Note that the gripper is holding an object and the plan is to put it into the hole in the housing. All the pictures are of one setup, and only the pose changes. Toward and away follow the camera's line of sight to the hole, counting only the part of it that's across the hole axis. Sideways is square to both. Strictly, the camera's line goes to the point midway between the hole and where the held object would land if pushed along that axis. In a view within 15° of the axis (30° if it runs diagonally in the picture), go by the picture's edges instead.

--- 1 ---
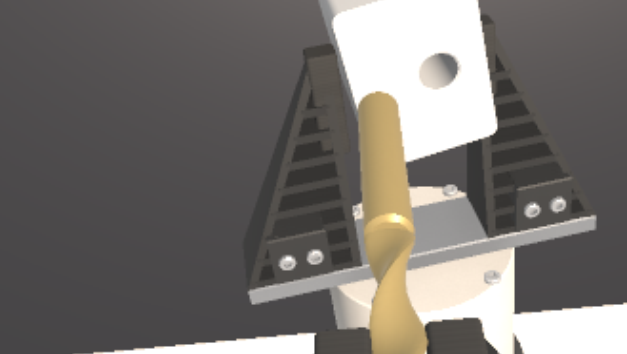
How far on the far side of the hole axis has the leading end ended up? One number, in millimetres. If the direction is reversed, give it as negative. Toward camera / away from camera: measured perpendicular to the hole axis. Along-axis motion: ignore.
-8.3

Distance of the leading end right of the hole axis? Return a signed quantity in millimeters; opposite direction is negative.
-15.3
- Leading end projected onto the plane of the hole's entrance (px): (364, 75)
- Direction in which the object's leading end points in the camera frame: [-0.03, -0.59, 0.81]

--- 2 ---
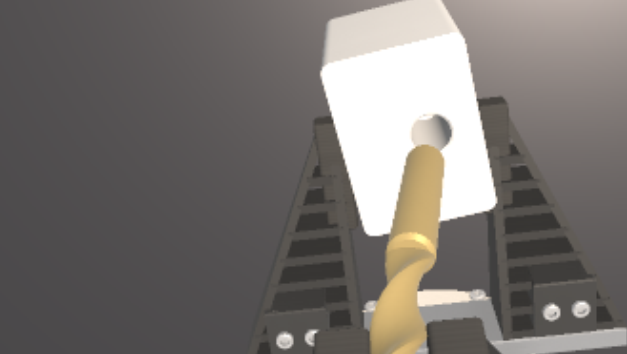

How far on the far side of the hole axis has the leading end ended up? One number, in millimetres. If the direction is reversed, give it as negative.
2.9

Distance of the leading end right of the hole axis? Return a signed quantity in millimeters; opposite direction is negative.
-2.8
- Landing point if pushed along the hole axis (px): (422, 149)
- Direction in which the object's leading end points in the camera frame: [0.13, -0.40, 0.91]

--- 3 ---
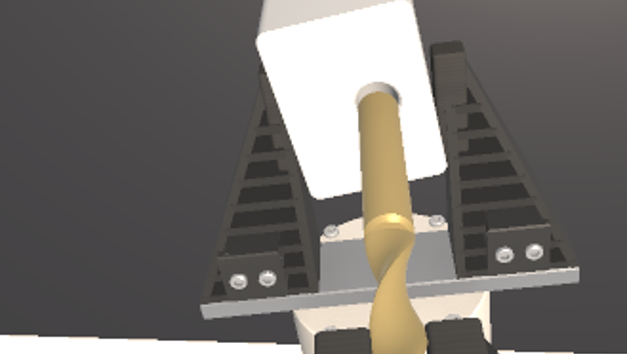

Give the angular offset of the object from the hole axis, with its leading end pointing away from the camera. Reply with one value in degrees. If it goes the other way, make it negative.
0

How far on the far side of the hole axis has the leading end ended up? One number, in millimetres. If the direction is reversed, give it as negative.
0.0

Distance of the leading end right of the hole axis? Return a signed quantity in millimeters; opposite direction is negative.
0.0
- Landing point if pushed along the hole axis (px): (377, 103)
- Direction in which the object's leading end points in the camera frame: [-0.03, -0.59, 0.81]

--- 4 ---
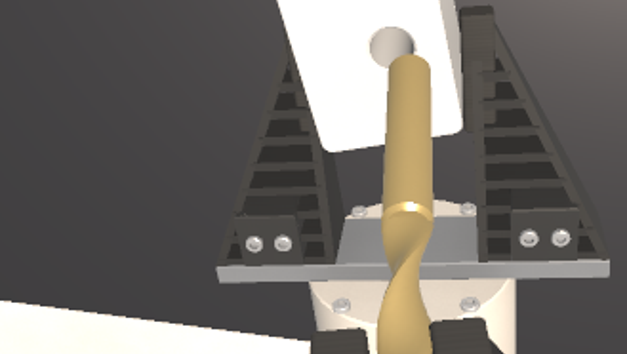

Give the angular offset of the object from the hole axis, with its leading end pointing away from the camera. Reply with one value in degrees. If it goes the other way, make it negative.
-12

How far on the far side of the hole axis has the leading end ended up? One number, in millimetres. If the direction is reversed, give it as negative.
1.2

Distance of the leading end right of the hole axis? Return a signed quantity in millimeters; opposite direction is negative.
4.2
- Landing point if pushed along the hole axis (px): (410, 58)
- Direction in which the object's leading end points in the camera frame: [0.05, -0.71, 0.70]

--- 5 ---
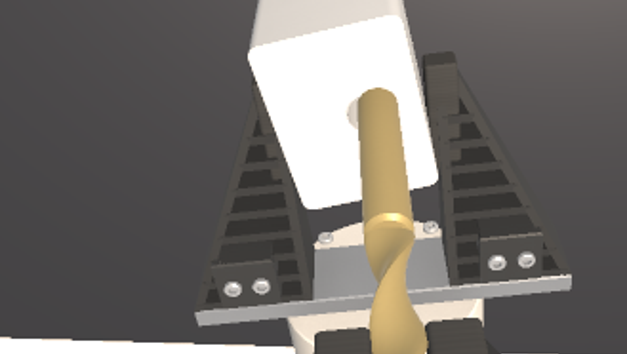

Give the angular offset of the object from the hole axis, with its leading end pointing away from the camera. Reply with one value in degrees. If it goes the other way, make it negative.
-1

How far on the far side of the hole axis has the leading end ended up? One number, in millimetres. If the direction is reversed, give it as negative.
-3.7

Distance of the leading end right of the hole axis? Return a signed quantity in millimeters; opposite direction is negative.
2.0
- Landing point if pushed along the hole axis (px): (377, 100)
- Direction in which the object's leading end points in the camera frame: [-0.03, -0.60, 0.80]

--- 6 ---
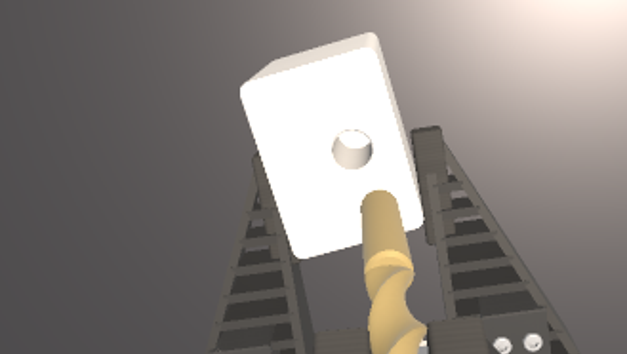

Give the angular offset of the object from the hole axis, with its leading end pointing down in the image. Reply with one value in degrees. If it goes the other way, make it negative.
1

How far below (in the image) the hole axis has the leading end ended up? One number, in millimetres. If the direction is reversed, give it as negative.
11.5

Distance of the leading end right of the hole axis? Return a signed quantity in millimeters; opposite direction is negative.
6.3
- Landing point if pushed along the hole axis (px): (379, 199)
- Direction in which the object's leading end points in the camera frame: [-0.02, -0.24, 0.97]

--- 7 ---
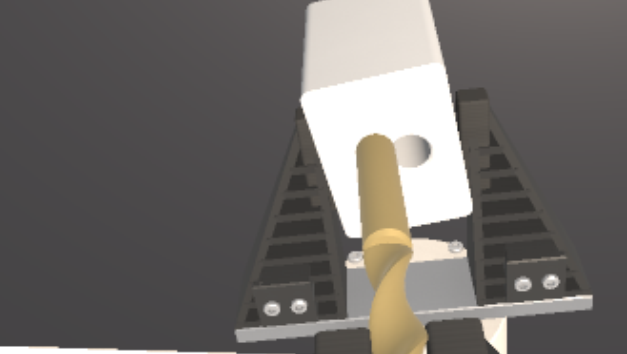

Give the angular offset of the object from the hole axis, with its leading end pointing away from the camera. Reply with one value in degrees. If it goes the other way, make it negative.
10

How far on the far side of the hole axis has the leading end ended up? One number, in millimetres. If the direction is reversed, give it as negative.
-6.3

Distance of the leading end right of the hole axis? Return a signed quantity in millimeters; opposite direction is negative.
-7.8
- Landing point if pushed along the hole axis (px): (374, 134)
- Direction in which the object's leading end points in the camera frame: [-0.04, -0.45, 0.89]

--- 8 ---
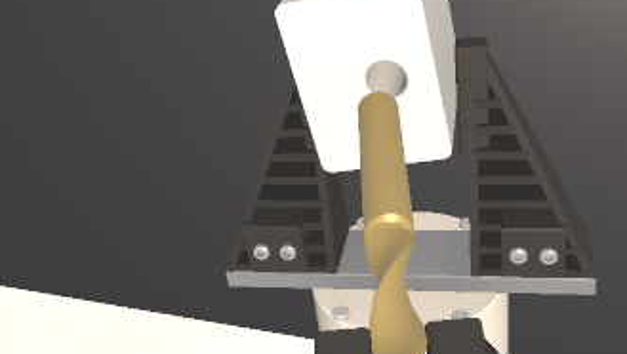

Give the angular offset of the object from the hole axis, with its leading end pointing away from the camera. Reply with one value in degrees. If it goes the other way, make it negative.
0

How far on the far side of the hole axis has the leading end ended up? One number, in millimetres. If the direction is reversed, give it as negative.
0.1

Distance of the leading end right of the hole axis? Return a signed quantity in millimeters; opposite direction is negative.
-0.2
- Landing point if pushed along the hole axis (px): (384, 82)
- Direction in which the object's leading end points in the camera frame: [-0.03, -0.59, 0.81]
